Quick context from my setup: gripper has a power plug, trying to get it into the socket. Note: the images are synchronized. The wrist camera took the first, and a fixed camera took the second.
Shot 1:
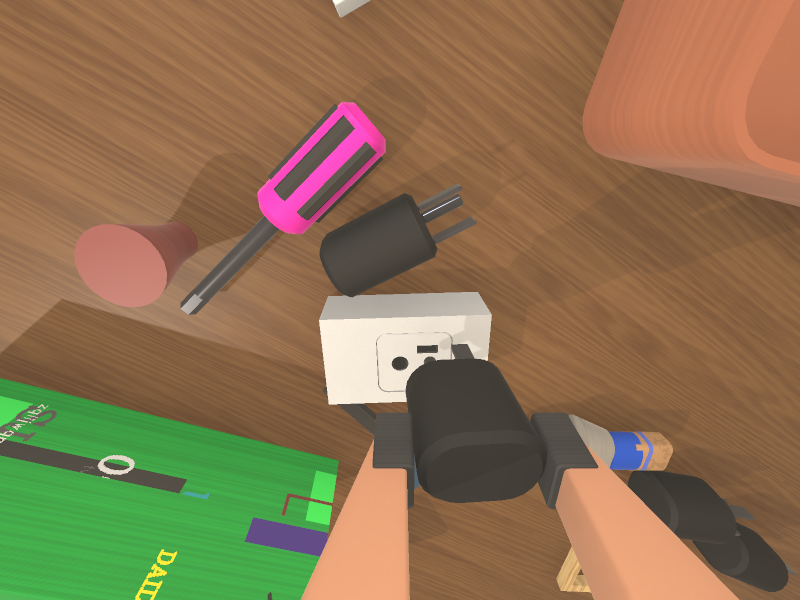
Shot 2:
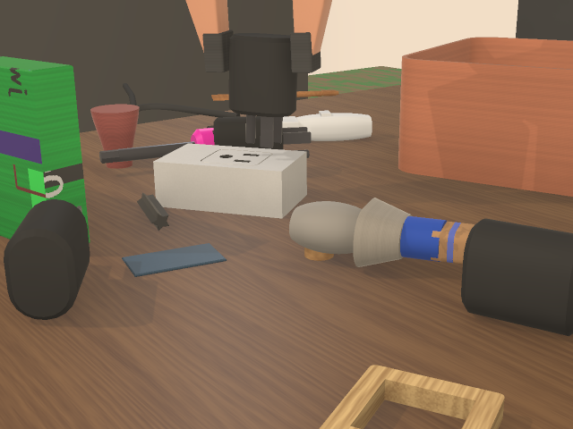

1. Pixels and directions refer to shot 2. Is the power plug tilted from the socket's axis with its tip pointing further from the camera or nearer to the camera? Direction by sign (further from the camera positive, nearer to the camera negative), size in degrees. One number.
-1

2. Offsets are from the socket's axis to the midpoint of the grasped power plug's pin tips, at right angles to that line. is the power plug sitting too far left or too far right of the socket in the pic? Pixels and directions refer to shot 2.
too far right

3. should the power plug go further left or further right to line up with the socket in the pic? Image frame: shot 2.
further left

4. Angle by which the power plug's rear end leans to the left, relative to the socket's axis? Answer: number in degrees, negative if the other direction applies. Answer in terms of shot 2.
-3

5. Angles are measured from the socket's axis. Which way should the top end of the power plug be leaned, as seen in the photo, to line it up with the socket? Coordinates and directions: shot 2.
Left
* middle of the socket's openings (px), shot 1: (414, 363)
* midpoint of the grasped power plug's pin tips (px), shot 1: (444, 360)
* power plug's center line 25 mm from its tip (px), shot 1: (459, 402)
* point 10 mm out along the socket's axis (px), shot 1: (416, 378)
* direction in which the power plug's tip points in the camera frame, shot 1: [-0.07, -0.36, 0.93]
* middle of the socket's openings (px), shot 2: (237, 157)
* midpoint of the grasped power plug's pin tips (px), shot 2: (261, 144)
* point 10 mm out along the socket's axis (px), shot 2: (236, 137)
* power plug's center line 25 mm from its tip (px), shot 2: (262, 93)
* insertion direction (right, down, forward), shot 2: [0.01, 0.95, 0.32]
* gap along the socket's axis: 6.2 mm
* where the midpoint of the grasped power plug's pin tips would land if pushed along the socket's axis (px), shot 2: (261, 156)
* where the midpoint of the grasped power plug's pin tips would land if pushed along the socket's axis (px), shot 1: (442, 351)
